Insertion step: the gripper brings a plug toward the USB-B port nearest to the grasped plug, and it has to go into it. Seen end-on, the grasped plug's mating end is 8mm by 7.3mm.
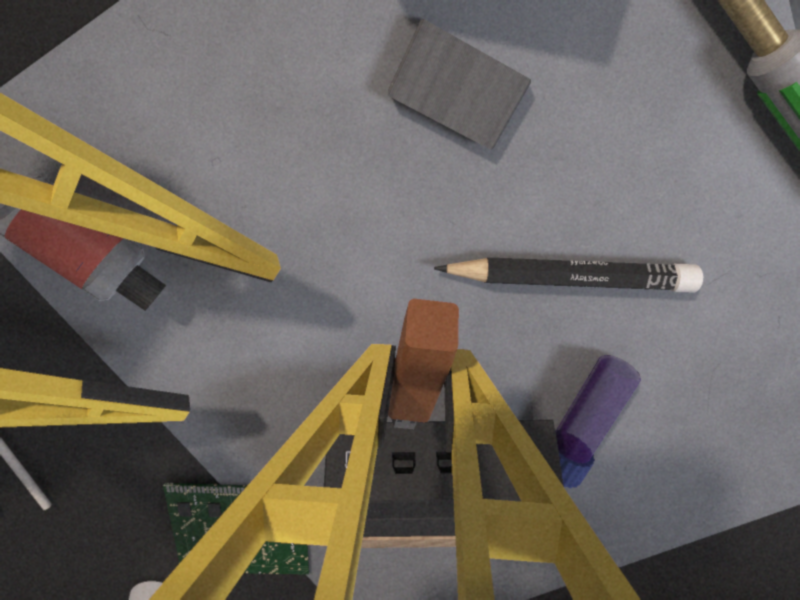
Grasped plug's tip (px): [404, 416]
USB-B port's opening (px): [403, 462]
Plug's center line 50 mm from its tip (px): [430, 331]
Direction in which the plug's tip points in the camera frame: [-0.10, 0.53, 0.84]
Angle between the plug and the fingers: 52 degrees
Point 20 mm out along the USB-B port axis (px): [403, 444]
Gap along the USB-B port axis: 42 mm
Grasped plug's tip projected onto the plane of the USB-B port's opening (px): [405, 459]
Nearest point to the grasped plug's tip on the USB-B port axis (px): [402, 419]

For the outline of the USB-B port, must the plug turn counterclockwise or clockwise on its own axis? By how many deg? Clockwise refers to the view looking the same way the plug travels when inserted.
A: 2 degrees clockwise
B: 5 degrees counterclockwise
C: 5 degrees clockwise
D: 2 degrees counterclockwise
B

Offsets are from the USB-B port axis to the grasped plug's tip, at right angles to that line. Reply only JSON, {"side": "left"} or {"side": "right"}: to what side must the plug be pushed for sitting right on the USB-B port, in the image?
{"side": "left"}

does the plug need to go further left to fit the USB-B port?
yes

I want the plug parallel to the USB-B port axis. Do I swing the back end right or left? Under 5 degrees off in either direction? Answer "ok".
Left

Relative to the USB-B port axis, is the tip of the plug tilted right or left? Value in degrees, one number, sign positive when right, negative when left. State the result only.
-7
